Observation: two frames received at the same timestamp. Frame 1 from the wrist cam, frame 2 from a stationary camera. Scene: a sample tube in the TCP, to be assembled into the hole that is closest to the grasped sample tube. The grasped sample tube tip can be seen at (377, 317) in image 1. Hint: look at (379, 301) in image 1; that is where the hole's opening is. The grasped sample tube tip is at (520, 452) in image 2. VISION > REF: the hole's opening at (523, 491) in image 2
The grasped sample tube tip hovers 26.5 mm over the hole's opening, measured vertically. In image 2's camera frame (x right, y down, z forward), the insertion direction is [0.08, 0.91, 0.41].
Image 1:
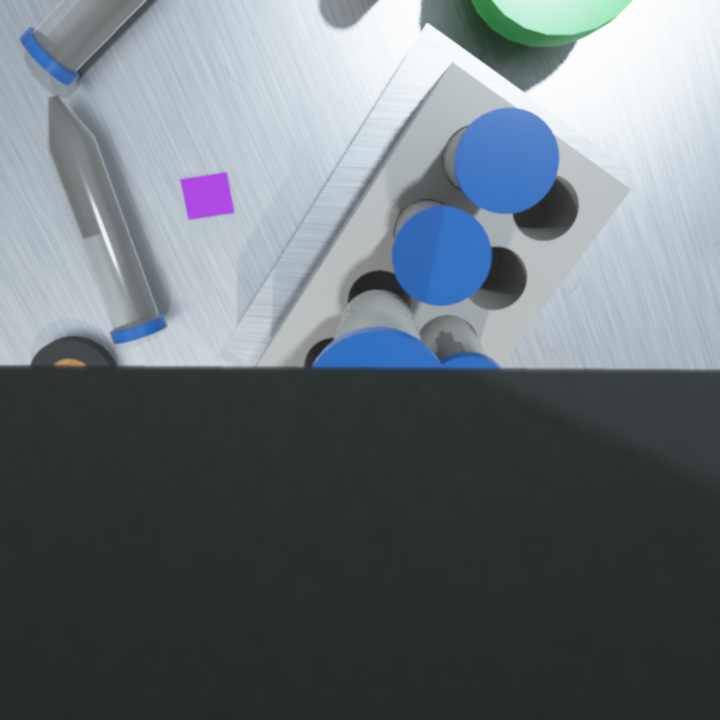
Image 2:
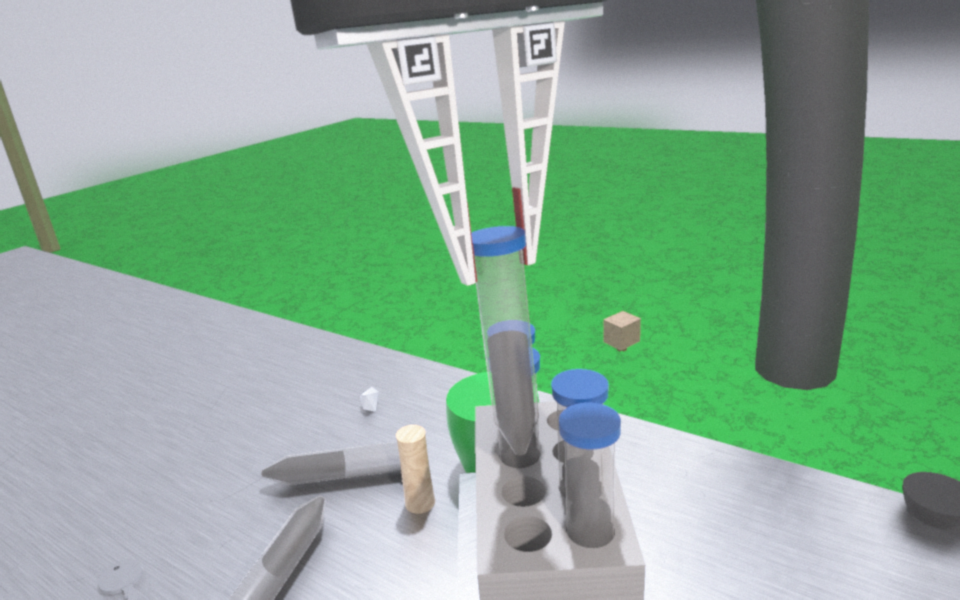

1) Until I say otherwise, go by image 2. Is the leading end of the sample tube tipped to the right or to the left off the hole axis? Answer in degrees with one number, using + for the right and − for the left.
+3

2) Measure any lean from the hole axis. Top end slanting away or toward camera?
away

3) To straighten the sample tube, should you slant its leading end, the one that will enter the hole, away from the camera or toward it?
away

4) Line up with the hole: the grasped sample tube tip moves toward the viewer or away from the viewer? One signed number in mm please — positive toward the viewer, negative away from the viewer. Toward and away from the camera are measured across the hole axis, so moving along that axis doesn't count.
-0.6

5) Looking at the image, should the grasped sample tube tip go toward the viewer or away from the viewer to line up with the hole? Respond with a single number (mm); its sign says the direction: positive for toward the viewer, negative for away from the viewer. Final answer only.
-0.6
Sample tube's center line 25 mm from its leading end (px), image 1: (377, 328)
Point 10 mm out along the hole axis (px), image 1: (379, 307)
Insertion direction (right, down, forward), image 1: [0.02, -0.27, 0.96]
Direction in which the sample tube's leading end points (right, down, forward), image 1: [0.02, -0.19, 0.98]
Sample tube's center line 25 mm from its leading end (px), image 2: (515, 410)
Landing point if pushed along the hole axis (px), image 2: (522, 491)
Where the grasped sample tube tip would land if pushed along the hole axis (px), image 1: (377, 302)

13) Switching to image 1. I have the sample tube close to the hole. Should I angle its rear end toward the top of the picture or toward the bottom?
Bottom

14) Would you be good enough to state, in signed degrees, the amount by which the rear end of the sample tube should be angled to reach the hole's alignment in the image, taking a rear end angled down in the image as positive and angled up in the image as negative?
+5°
